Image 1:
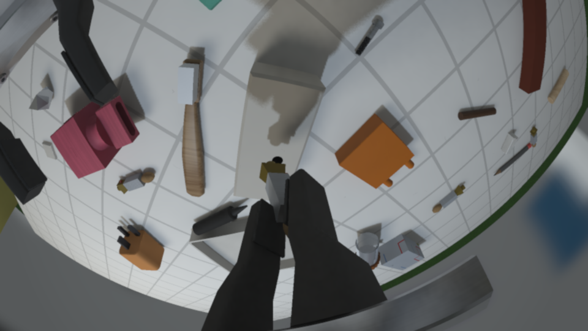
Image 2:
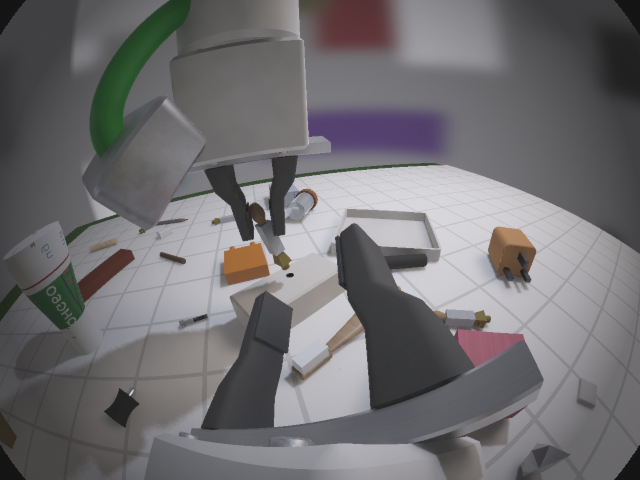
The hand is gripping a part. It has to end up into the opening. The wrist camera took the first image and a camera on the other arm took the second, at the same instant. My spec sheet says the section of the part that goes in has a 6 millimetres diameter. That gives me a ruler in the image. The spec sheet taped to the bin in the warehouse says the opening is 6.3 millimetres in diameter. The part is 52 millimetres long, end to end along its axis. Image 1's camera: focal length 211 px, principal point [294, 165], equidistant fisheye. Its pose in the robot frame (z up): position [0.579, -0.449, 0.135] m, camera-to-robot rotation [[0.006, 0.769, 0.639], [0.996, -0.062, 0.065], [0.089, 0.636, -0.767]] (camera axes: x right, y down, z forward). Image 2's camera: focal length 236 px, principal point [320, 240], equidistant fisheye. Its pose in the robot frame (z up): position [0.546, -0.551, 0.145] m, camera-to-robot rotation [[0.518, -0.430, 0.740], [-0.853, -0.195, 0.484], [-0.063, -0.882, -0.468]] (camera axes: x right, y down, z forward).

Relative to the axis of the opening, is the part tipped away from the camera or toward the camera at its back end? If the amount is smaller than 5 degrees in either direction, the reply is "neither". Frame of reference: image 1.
toward
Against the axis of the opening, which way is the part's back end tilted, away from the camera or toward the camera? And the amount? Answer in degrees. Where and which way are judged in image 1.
12 degrees toward
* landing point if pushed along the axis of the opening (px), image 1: [270, 151]
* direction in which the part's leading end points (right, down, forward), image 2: [0.33, 0.81, 0.49]
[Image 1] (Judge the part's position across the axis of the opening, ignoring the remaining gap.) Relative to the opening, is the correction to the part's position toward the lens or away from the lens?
Away from the lens
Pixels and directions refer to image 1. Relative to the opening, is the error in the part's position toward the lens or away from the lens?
Toward the lens
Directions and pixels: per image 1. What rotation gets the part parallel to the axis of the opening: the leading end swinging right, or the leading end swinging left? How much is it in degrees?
11 degrees right
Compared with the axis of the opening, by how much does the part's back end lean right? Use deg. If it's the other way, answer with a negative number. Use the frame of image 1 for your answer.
+11
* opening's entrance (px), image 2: [289, 275]
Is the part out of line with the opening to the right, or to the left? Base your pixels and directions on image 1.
left
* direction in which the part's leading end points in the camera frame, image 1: [-0.29, -0.45, 0.84]
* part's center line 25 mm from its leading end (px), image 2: [270, 239]
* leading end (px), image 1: [270, 165]
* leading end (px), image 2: [286, 267]
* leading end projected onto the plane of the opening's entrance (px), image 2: [288, 281]
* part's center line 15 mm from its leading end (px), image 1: [276, 181]
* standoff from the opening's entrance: 12.3 mm
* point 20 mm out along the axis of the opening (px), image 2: [286, 252]
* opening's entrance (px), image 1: [277, 160]
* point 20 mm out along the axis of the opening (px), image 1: [278, 185]
